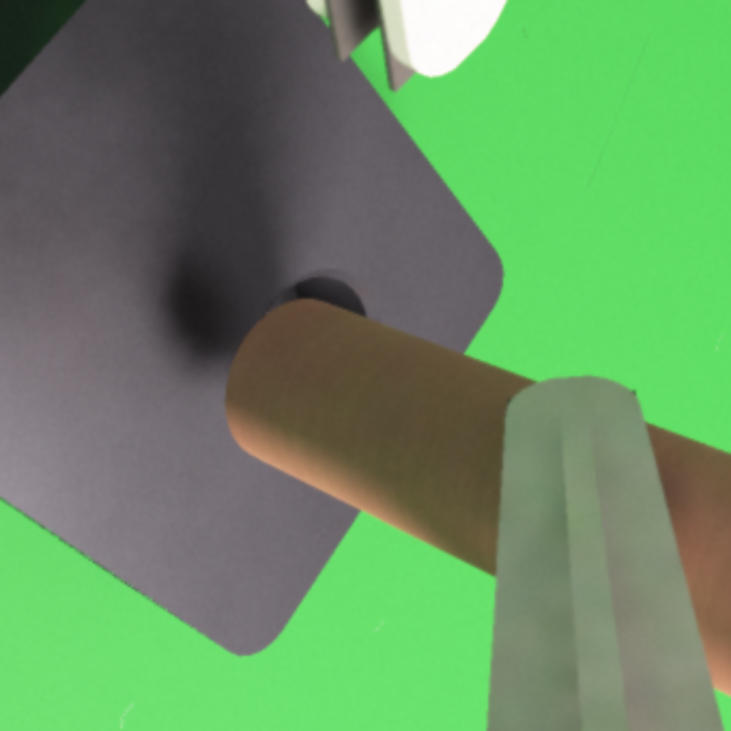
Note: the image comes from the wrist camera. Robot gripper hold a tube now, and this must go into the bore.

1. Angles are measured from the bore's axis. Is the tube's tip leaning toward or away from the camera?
It's leaning toward the camera.
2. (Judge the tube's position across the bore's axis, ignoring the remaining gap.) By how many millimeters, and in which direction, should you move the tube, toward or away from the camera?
16.9 mm away from the camera
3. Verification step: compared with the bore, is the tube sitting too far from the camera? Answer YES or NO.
NO
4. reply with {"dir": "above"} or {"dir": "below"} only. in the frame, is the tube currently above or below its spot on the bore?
{"dir": "below"}
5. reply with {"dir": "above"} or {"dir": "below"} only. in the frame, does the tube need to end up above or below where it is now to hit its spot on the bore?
{"dir": "above"}
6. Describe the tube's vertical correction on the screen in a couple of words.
Move it up
